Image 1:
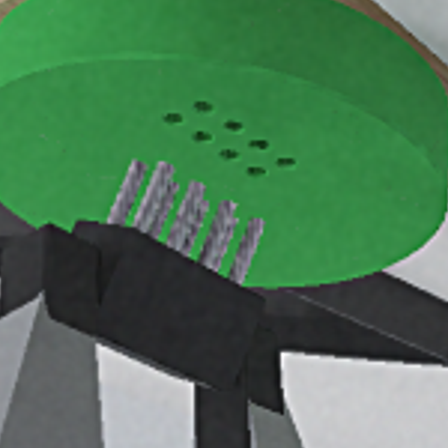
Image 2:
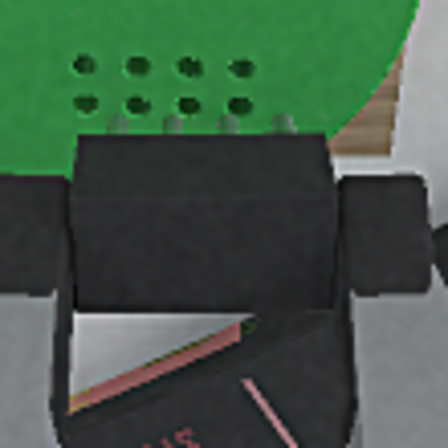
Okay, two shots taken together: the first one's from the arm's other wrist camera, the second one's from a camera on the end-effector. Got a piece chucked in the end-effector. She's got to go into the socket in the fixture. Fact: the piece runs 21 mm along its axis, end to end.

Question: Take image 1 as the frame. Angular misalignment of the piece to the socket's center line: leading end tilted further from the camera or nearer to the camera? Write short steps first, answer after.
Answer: If it were straight, the piece would be seen about 64° from end-on
It's seen about 77° from end-on
Its tail end leans 77 - 64 = 13° further from the camera, so its leading end points nearer to the camera
Answer: nearer
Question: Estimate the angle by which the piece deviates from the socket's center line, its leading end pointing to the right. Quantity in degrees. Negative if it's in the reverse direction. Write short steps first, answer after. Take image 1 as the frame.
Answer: Leading end at (200, 192)
20 mm back along its center line: (135, 350)
If it were straight, that would be at (171, 353)
The difference has a component of 36.5 px to the left
At about 9.05 px/mm, that's 36.5 / 9.05 = 4.0 mm
Its tail end leans asin(4.0 / 20) = 12° that way, so its leading end points to the right
Answer: 12
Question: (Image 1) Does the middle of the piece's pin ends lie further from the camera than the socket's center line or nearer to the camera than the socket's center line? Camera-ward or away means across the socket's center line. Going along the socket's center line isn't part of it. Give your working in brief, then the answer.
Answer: Image 1: leading end at (200, 192), socket at (231, 142)
Image 2: leading end at (200, 147), socket at (162, 88)
Let g be the gap along the axis, d the offset away from image 1's camera, and s the offset to the right in image 1
s ≈ -2.8 mm
In image 1 it looks 6.5 mm out along the axis: 0.88 g + 0.48 d + 0.01 s = 6.5
In image 2 it looks 5.5 mm out along the axis: 0.65 g - 0.55 d + 0.53 s = 5.5
Solving: g = 8.7 mm, d = -2.4 mm
Answer: nearer
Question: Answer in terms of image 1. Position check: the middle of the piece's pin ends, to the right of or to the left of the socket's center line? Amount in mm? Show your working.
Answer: Leading end at (200, 192), socket at (231, 142)
Gap along the axis ≈ 8.7 mm
Pushed straight in, it lands at (211, 129)
Its miss has a component of 22.6 px to the left
Scale that way ≈ 8.18 px/mm
Offset = 22.6 / 8.18 = 2.8 mm
Answer: 2.8 mm left
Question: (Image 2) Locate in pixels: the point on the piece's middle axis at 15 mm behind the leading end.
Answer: (203, 224)
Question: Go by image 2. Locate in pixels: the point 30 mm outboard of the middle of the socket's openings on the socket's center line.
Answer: (156, 319)
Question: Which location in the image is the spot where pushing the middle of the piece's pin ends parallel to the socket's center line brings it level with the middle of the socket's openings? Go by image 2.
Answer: (200, 88)
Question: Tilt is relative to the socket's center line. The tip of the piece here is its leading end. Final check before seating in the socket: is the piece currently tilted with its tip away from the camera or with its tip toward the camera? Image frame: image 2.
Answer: It is tilted with its tip 17° away from the camera.
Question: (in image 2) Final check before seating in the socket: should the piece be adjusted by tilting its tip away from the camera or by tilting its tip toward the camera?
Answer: It should be adjusted by tilting its tip 17° toward the camera.
